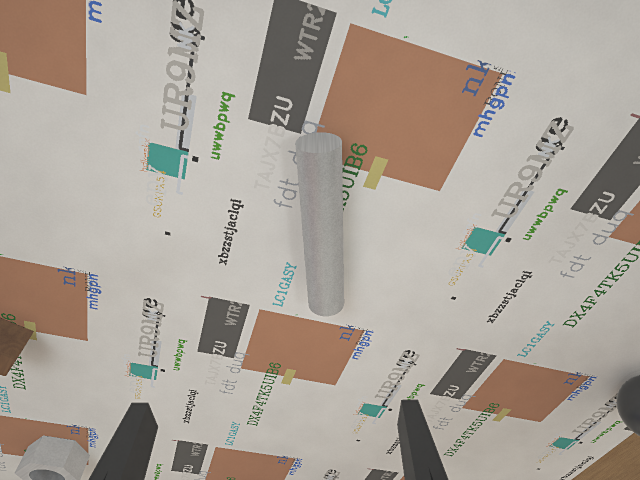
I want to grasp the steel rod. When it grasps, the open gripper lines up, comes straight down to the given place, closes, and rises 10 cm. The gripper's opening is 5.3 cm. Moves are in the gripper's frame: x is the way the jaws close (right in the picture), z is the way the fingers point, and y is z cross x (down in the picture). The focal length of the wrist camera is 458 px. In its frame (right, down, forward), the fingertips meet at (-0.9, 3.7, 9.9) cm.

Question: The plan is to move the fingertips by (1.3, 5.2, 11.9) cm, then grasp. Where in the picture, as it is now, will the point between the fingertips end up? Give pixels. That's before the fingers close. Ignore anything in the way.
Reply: (326, 252)

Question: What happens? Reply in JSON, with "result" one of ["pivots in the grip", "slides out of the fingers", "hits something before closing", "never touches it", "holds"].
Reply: {"result": "holds"}

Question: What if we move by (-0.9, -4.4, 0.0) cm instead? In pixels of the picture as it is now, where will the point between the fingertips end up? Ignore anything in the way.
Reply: (202, 254)
